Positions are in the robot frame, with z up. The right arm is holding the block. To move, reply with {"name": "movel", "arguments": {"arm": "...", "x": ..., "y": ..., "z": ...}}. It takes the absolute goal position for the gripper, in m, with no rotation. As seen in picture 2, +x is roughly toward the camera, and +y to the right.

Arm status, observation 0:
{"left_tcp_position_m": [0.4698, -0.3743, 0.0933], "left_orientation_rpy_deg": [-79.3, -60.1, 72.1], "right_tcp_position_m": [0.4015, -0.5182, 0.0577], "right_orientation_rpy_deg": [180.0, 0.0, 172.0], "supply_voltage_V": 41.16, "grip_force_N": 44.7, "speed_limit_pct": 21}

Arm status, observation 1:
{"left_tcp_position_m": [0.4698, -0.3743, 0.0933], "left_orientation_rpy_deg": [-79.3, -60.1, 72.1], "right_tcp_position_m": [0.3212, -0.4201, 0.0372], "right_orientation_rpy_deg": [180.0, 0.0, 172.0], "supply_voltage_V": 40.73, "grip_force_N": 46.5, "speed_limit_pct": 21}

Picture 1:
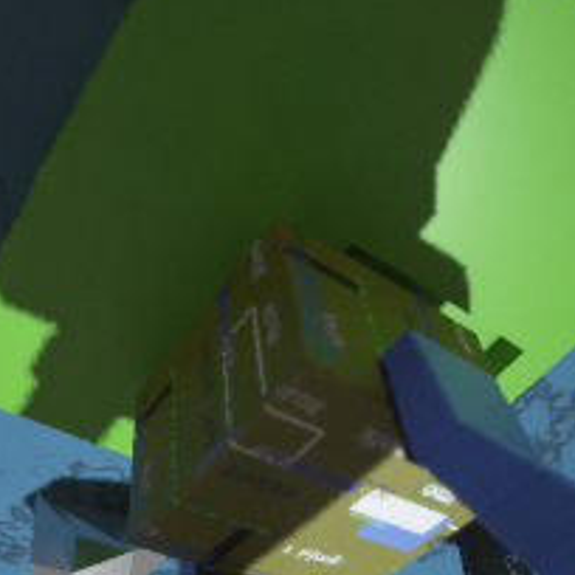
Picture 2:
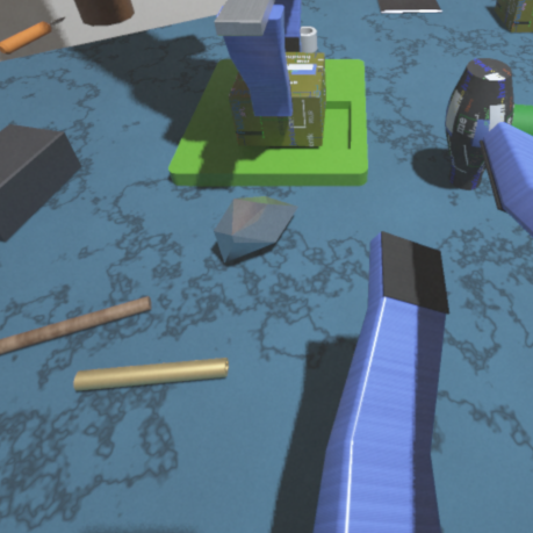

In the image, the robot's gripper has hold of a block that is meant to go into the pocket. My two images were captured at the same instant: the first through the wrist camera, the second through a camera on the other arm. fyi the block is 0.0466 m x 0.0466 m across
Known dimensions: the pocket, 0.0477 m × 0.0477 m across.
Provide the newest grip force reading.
46.5 N

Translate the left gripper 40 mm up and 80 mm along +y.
{"name": "movel", "arguments": {"arm": "left", "x": 0.4698, "y": -0.2943, "z": 0.1333}}
